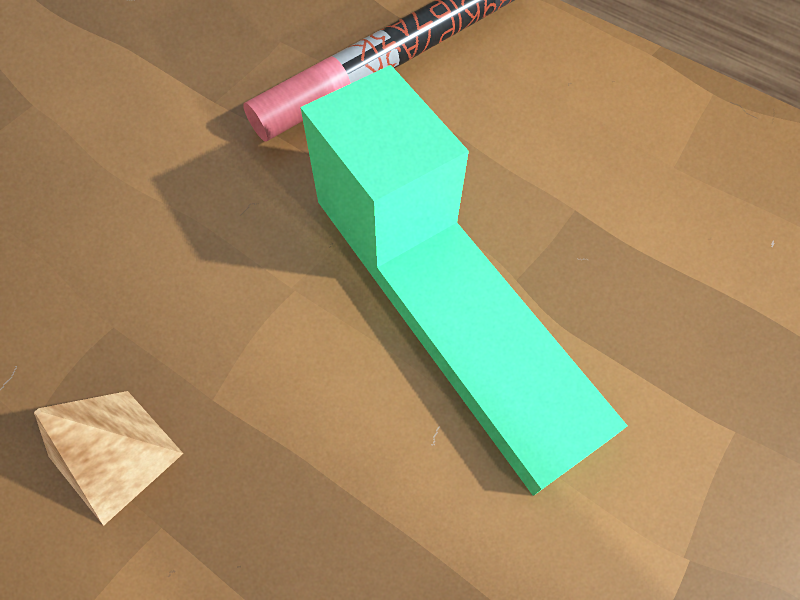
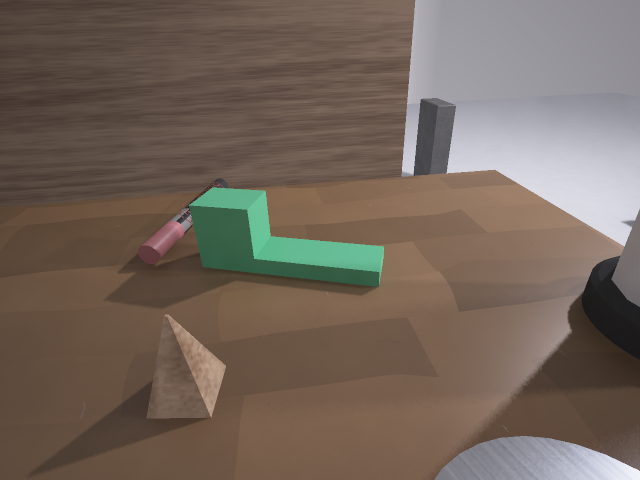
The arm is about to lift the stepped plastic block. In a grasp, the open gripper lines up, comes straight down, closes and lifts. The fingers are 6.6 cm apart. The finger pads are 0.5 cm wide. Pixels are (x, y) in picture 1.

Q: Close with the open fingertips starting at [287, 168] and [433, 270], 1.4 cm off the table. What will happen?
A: It's held firmly, and lifts cleanly.
